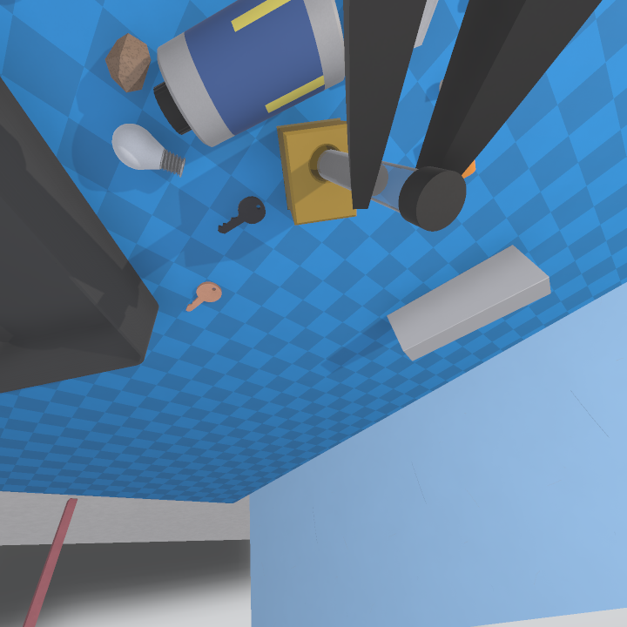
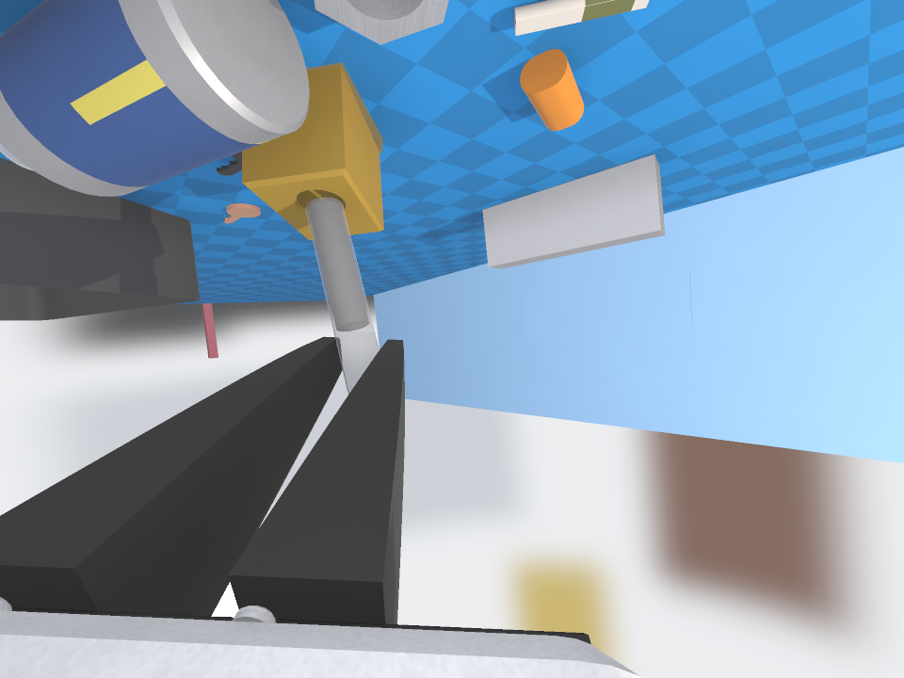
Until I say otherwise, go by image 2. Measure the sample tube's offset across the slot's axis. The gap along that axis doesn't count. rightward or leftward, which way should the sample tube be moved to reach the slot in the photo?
leftward

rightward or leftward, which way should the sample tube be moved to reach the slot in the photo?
leftward

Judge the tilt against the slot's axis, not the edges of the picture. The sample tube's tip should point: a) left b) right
b

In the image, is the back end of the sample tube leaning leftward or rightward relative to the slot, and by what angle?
Rightward, 10°

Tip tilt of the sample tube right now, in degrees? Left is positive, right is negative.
+10°

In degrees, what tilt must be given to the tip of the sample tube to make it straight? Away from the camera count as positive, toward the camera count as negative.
-4°

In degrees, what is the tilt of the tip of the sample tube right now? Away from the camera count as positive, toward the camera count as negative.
+4°

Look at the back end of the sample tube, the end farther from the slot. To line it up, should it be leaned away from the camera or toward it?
Away
